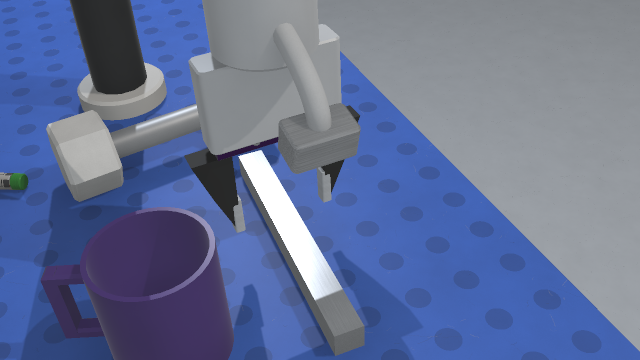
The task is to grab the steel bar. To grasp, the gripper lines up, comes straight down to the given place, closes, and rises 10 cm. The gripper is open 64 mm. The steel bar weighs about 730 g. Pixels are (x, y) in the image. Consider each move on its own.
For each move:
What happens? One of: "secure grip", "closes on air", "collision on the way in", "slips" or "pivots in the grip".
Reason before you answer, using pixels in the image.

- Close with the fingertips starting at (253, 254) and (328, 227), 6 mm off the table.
Way in: clear.
The fingers overlap it by 14 mm from their tips.
Width at the pads: 21 mm
Once gripped, the pads press on it head-on.
Weight: about 730 g
Center of mass: (292, 237), 1 mm horizontally from the middle of where it's gripped
The pads can hold that.
Answer: secure grip

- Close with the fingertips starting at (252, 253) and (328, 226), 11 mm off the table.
Way in: clear.
The fingers overlap it by 10 mm from their tips.
Width at the pads: 21 mm
Once gripped, the pads press on it head-on.
Weight: about 730 g
Center of mass: (292, 237), 1 mm horizontally from the middle of where it's gripped
The pads can hold that.
Answer: secure grip

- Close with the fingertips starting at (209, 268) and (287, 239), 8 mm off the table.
Way in: a finger hits the steel bar at (284, 224).
Answer: collision on the way in

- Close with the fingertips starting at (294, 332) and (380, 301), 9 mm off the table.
Way in: clear.
The fingers overlap it by 11 mm from their tips.
Width at the pads: 21 mm
Once gripped, the pads press on it head-on.
Weight: about 730 g
Center of mass: (292, 237), 85 mm horizontally from the middle of where it's gripped
That's more twist than the pads can resist.
Answer: pivots in the grip

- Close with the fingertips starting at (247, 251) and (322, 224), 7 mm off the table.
Way in: clear.
The fingers overlap it by 13 mm from their tips.
Width at the pads: 21 mm
Once gripped, the pads press on it head-on.
Weight: about 730 g
Center of mass: (292, 237), 7 mm horizontally from the middle of where it's gripped
The pads can hold that.
Answer: secure grip
